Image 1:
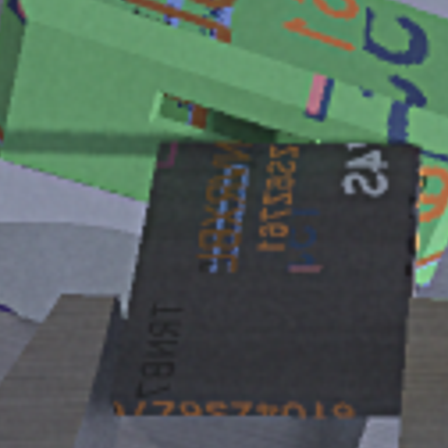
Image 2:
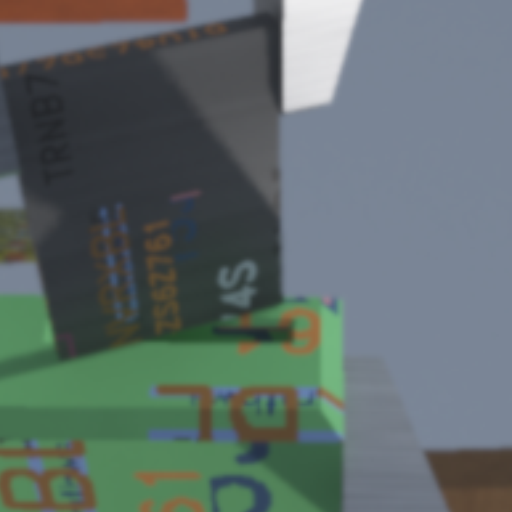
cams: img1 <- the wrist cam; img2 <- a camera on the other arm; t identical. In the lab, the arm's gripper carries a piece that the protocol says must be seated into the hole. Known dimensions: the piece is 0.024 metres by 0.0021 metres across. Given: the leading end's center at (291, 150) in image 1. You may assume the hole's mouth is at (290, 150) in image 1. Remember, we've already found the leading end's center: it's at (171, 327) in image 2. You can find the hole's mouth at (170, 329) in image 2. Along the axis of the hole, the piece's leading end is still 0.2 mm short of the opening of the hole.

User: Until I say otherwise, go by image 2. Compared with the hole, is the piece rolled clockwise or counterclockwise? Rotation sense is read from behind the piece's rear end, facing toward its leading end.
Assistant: Counterclockwise
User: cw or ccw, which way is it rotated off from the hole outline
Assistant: ccw
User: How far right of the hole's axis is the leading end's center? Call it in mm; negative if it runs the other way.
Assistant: 0
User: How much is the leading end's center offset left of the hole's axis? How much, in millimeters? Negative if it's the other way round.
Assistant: 0
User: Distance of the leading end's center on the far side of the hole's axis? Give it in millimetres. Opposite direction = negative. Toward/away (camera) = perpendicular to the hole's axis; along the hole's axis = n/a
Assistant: 0
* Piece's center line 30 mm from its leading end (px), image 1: (262, 391)
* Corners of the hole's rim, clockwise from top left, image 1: (162, 98), (420, 180), (411, 200), (156, 120)
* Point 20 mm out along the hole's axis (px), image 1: (272, 304)
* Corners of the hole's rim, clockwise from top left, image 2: (53, 320), (288, 322), (288, 339), (50, 337)
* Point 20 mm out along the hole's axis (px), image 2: (151, 167)
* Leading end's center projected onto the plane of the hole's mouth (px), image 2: (171, 328)
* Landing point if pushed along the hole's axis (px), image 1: (292, 149)
